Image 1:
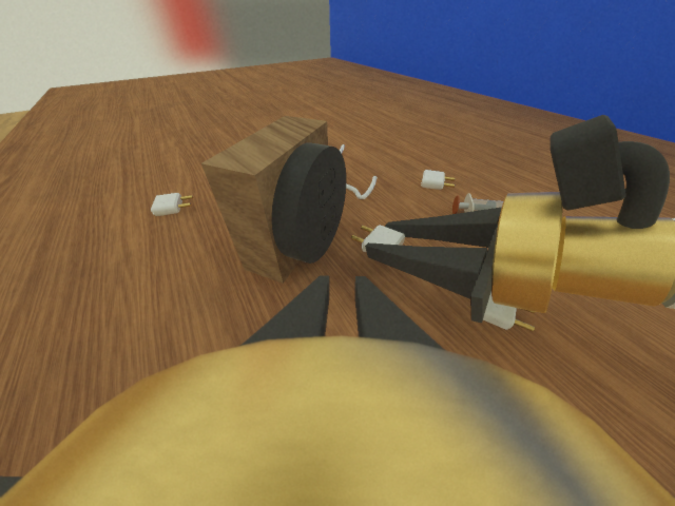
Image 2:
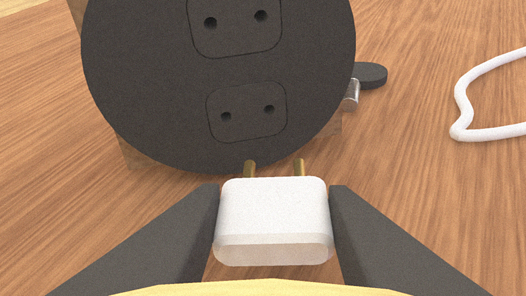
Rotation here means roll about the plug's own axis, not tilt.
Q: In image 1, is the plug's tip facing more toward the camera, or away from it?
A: away
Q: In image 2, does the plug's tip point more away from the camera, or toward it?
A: away
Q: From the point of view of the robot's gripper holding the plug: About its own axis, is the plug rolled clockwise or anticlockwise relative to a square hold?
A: anticlockwise
